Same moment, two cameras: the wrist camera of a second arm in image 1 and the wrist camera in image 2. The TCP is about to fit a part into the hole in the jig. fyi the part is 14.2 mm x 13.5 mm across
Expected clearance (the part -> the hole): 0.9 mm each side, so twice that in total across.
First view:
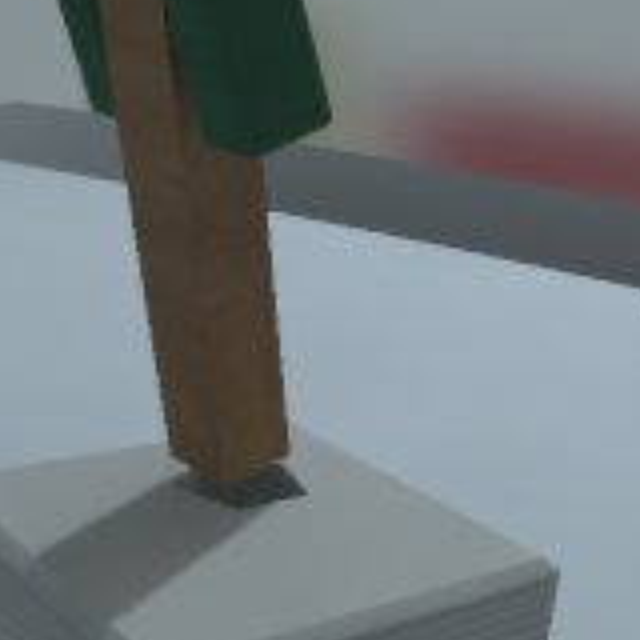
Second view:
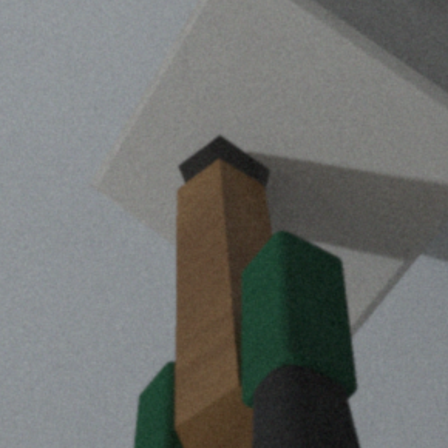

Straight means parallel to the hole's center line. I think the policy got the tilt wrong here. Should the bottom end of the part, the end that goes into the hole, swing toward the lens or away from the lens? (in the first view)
toward

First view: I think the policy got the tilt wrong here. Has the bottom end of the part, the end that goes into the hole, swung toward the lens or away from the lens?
away

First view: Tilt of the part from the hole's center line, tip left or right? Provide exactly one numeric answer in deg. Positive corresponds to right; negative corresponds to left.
8.5

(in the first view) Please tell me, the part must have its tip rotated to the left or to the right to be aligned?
To the left.

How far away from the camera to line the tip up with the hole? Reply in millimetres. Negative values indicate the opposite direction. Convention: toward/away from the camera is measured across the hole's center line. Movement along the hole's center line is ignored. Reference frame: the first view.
0.5

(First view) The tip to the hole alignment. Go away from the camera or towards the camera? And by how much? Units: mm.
0.5 mm away

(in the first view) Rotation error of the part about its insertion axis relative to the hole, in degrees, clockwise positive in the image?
+3.5

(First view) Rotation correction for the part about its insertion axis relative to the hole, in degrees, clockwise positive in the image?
-3.5
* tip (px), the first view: (232, 444)
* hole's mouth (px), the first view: (240, 481)
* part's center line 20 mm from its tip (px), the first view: (214, 303)
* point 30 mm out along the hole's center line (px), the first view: (258, 236)
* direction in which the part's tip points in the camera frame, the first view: [0.08, 0.79, 0.61]
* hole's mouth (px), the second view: (224, 182)
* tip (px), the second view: (220, 200)
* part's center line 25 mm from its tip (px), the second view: (226, 274)
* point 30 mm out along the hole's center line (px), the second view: (156, 262)
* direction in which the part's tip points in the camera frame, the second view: [-0.04, -0.38, 0.93]
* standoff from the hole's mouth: 5.0 mm
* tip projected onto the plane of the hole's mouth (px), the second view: (230, 189)
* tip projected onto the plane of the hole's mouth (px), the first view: (229, 482)

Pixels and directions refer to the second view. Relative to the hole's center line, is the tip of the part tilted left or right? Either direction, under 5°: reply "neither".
left

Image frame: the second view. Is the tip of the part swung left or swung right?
It's swung left.
